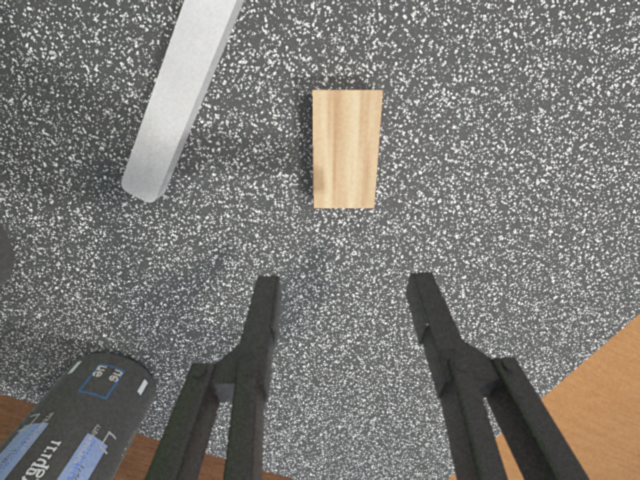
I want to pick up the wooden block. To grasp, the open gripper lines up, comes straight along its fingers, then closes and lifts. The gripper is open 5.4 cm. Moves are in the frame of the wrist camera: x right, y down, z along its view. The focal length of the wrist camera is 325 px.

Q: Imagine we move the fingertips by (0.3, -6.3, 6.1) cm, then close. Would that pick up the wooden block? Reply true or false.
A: true

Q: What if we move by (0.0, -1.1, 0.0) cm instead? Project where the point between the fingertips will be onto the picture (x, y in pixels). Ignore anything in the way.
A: (344, 258)

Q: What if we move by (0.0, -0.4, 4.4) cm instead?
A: (338, 265)

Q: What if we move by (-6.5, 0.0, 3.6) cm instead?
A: (219, 275)

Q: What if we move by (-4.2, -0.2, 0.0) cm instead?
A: (246, 280)
